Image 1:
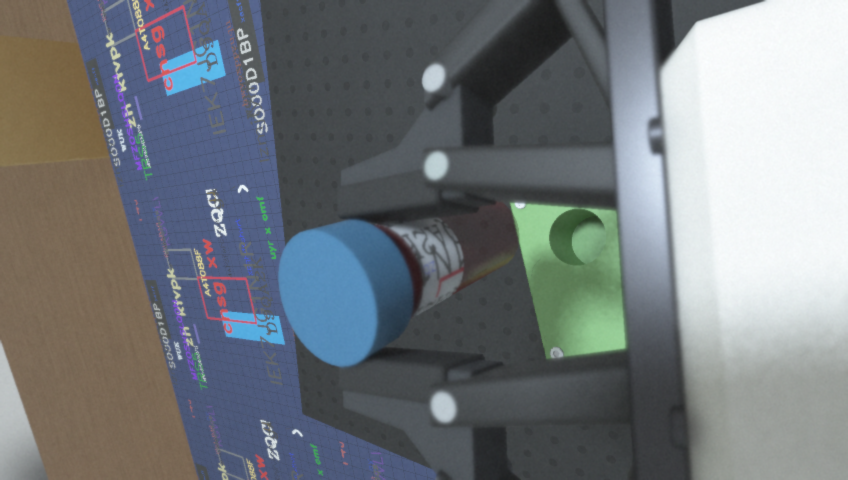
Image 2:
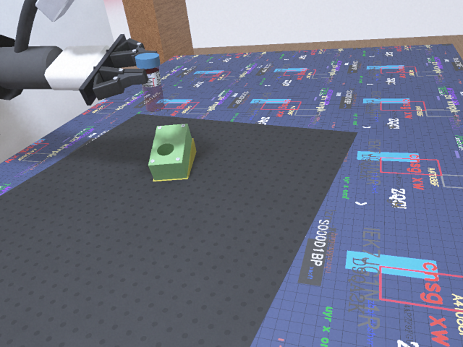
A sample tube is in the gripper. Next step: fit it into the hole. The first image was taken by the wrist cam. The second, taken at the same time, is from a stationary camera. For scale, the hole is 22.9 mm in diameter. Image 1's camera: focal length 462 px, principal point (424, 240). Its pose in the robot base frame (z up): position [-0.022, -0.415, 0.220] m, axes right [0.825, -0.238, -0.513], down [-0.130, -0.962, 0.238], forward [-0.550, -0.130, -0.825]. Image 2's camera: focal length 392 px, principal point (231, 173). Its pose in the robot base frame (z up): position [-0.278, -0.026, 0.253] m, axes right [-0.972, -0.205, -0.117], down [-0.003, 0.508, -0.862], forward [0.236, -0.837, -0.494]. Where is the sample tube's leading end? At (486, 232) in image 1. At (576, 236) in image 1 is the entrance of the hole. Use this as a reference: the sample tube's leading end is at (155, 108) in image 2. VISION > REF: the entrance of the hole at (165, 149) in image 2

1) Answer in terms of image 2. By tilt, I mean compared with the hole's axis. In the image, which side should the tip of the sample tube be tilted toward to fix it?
Right

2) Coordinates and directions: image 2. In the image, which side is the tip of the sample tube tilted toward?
Left

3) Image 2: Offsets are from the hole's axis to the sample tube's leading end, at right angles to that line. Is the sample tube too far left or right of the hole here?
right

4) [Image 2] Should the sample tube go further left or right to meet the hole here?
left

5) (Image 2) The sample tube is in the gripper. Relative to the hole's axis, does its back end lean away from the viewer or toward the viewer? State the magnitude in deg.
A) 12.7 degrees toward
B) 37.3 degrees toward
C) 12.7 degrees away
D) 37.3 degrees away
C

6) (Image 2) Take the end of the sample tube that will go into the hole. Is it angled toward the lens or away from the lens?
Toward the lens
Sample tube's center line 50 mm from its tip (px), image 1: (368, 280)
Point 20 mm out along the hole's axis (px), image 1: (558, 233)
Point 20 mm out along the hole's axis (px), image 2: (161, 138)
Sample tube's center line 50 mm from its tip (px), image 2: (148, 66)
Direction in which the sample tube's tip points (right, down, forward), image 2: [0.04, 0.84, 0.54]
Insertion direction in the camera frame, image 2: [0.13, 0.67, 0.74]
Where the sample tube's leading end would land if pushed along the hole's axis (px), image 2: (169, 148)
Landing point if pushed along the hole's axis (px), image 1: (566, 244)

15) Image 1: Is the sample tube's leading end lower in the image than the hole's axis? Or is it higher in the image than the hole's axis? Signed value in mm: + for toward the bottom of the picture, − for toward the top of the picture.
3.5

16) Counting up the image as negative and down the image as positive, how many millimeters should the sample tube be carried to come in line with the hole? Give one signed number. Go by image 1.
-3.5 mm
